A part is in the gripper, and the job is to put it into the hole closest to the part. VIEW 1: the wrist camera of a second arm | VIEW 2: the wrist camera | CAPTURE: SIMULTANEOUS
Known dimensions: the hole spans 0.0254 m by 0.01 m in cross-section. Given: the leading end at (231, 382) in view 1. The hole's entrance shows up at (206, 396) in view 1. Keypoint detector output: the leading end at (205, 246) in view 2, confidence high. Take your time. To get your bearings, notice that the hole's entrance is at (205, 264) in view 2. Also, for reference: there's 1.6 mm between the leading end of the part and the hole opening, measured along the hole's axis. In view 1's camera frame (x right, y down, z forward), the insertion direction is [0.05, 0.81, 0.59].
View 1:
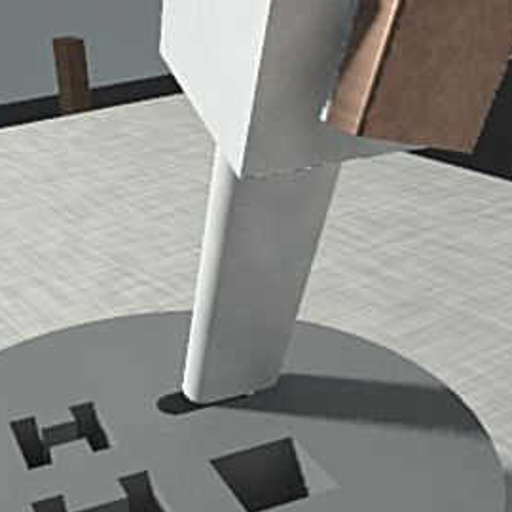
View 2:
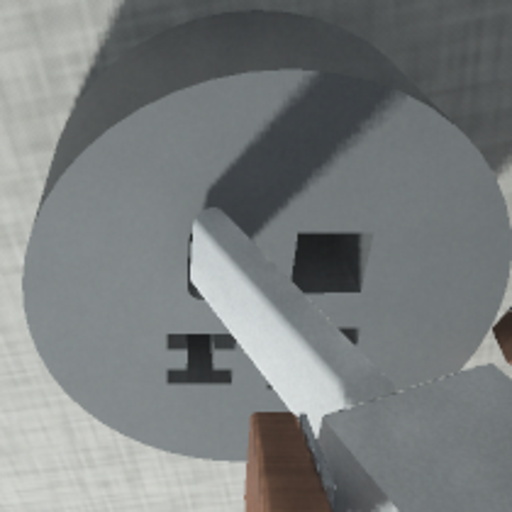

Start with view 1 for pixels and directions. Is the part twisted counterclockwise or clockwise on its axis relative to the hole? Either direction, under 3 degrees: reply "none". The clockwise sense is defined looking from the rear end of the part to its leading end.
none

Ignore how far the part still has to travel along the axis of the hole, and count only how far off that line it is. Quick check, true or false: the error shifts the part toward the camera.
False

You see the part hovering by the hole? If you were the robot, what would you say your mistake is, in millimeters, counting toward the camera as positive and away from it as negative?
-3 mm

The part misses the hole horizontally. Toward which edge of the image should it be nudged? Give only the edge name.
left

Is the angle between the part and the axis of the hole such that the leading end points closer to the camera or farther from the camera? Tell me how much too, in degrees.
20 degrees farther

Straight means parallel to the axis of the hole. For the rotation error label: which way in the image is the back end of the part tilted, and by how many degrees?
Right, 8°

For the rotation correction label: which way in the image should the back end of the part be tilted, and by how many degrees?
Left, 8°
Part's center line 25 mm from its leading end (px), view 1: (246, 311)
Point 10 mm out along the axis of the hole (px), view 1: (204, 360)
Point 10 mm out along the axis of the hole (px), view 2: (208, 285)
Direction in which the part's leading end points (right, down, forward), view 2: [-0.37, -0.53, 0.76]
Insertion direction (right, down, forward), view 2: [0.01, -0.57, 0.82]
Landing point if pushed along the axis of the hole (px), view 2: (205, 243)
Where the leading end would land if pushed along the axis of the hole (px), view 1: (231, 388)
